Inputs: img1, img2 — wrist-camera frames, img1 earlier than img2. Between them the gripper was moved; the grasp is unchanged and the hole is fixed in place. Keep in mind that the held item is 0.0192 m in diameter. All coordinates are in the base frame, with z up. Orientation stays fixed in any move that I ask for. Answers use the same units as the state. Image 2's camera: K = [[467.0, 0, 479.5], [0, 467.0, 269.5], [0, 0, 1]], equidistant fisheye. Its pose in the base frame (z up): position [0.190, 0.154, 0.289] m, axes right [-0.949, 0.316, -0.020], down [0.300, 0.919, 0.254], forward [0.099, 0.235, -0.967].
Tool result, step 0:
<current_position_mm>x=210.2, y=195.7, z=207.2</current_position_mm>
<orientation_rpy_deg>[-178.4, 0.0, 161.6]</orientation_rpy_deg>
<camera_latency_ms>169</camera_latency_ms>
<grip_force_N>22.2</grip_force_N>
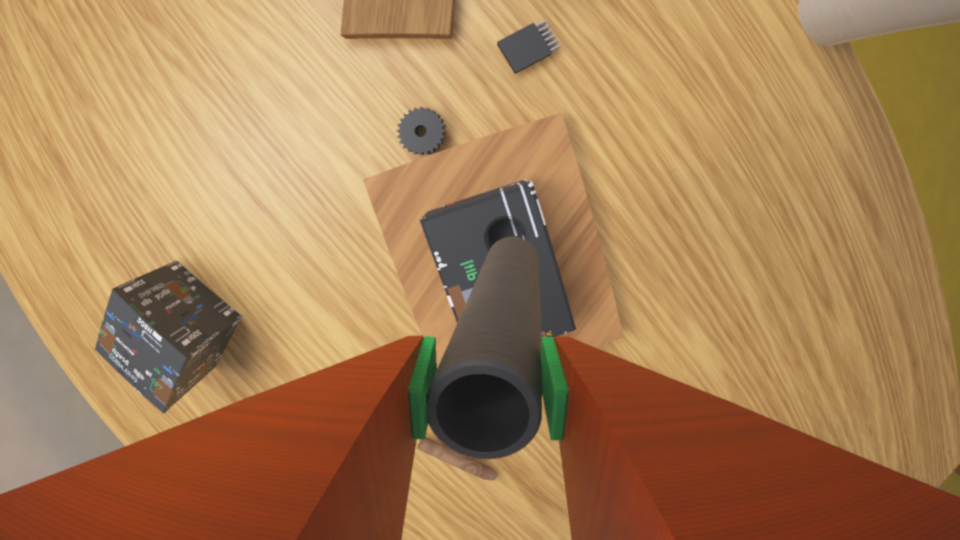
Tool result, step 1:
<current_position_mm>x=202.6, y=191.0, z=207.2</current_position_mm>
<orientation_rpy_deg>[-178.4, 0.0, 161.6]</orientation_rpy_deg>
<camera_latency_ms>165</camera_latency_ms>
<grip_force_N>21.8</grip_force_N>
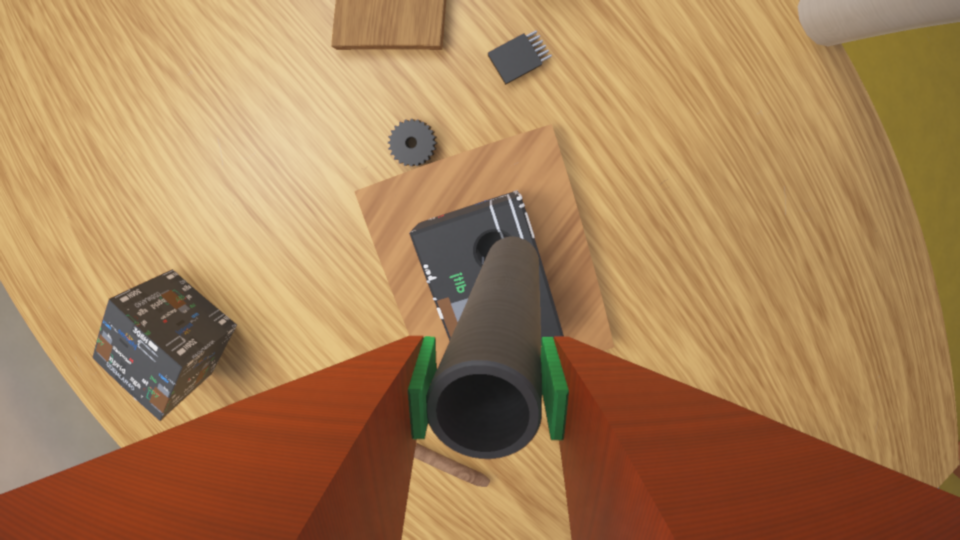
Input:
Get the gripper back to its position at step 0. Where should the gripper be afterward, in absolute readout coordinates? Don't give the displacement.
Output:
x=210.2, y=195.7, z=207.2
